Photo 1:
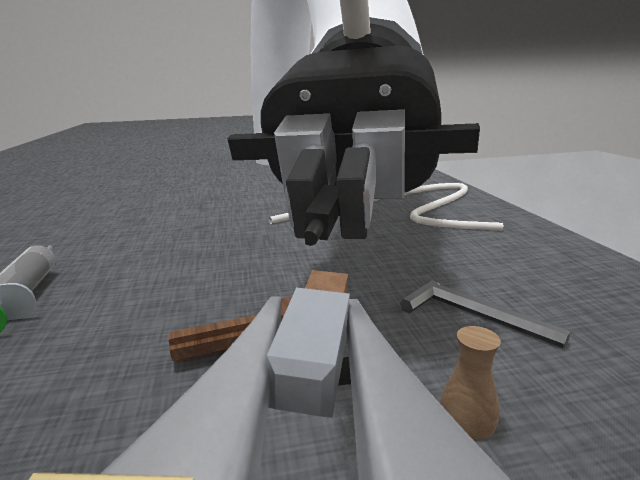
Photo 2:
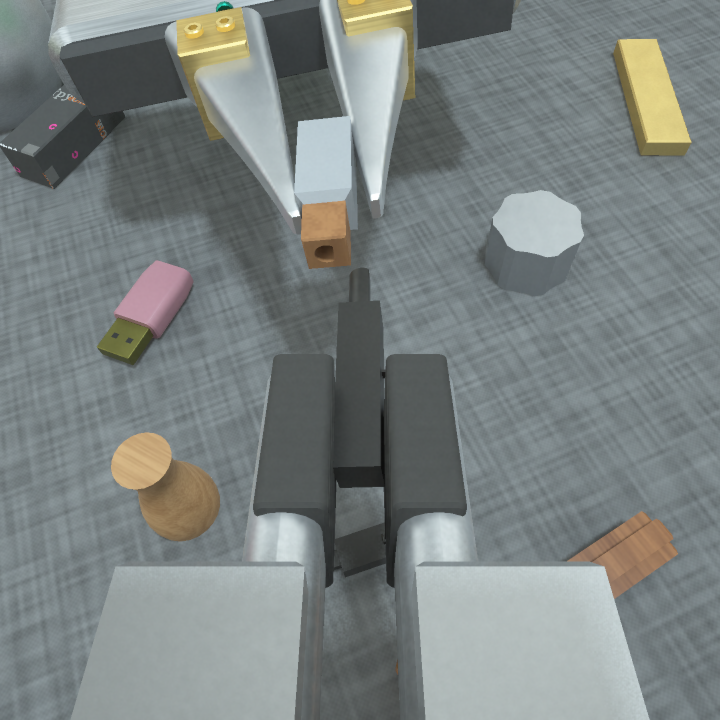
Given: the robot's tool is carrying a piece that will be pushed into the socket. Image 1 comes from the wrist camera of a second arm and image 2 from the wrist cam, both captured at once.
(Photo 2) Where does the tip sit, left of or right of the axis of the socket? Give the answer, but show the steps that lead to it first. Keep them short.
Tip at [362, 275], socket at [326, 253]
Gap along the axis ≈ 12.7 mm
Pushed straight in, it lands at [360, 225]
Its miss has a component of 34.4 px right
Scale that way ≈ 5.02 px/mm
Offset = 34.4 / 5.02 = 6.9 mm
Answer: Right

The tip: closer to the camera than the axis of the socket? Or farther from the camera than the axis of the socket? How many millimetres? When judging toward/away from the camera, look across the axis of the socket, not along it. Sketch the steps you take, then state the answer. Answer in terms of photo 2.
Photo 2: tip at [362, 275], socket at [326, 253]
Photo 1: tip at [309, 238], socket at [329, 286]
Let g be the gap along the axis, d the offset away from photo 2's camera, and s the offset to the right in photo 2
s ≈ 6.8 mm
In photo 2 it looks 3.8 mm out along the axis: 0.74 g + 0.67 d - 0.03 s = 3.8
In photo 1 it looks 11.3 mm out along the axis: 0.52 g - 0.81 d - 0.27 s = 11.3
Solving: g = 12.7 mm, d = -8.1 mm
Answer: Closer, 8.1 mm

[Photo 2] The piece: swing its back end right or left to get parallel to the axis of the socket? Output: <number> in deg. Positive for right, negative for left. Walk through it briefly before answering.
Tip at [362, 275]
30 mm back along its center line: [360, 424]
If it were straight, that would be at [366, 424]
The difference has a component of 6.9 px left
At about 6.43 px/mm, that's 6.9 / 6.43 = 1.1 mm
Its back end leans asin(1.1 / 30) = 2° that way, so its tip points right
Answer: 2

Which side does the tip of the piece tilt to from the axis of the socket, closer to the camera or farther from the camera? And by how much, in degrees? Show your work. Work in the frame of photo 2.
Tip at [362, 275]
30 mm back along its center line: [360, 424]
If it were straight, that would be at [366, 424]
The difference has a component of 0.3 px farther from the camera
At about 2.87 px/mm, that's 0.3 / 2.87 = 0.1 mm
Its back end leans asin(0.1 / 30) = 0° that way
Answer: 0°

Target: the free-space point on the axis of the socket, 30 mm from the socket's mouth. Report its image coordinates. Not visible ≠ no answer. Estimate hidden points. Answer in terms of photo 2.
[325, 380]

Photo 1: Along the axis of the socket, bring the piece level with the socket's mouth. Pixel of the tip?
[299, 258]

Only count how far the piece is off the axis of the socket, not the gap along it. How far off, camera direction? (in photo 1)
4.7 mm too close to the camera.

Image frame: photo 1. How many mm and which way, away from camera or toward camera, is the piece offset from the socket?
4.7 mm toward the camera.
